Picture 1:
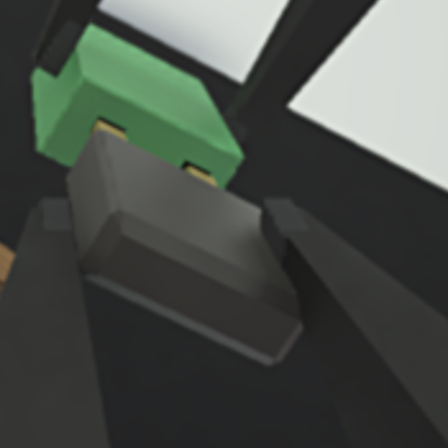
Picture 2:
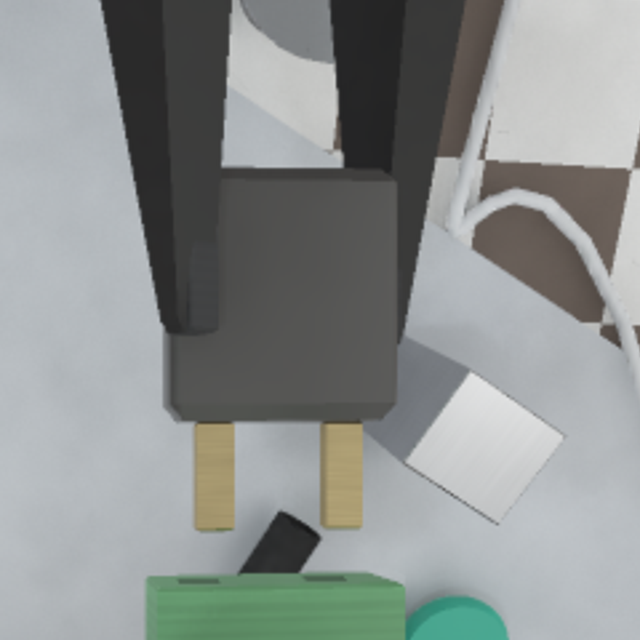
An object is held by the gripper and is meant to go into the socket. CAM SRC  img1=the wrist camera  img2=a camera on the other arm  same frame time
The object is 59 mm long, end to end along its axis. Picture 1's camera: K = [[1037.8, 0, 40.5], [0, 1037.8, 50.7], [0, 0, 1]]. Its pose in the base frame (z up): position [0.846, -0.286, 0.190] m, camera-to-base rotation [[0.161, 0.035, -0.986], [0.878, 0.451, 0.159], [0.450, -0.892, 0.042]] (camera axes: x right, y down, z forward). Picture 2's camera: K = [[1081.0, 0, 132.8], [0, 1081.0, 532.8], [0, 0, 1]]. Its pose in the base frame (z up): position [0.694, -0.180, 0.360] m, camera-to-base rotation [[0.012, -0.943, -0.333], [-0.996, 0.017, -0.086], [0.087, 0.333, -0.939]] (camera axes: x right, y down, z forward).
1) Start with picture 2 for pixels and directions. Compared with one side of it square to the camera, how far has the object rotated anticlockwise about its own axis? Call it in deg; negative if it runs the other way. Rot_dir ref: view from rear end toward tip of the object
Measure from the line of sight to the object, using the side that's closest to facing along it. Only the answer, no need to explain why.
+13
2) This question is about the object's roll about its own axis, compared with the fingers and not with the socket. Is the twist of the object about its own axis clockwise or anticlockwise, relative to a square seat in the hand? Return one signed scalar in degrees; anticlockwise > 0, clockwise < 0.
-28
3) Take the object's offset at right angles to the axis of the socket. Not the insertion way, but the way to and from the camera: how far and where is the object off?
1.5 mm too close to the camera
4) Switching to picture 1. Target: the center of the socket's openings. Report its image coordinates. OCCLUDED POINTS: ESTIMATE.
(150, 153)
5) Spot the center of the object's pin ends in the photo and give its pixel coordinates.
(151, 156)
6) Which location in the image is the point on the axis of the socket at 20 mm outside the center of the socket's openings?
(163, 190)
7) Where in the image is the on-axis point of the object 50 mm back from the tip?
(190, 269)
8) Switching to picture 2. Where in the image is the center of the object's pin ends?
(278, 529)
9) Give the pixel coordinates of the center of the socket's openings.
(262, 580)
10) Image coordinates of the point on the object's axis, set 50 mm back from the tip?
(277, 231)
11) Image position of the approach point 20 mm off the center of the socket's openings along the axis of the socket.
(261, 463)
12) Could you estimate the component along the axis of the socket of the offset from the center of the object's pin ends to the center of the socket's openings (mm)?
8.7 mm
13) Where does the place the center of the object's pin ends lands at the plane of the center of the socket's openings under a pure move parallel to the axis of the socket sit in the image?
(278, 580)
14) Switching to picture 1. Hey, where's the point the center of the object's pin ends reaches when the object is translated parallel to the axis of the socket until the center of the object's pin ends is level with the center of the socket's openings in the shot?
(145, 141)
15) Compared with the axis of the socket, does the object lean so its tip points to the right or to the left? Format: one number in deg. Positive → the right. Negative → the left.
0
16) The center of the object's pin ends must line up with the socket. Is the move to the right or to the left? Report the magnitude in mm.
right, 0.1 mm
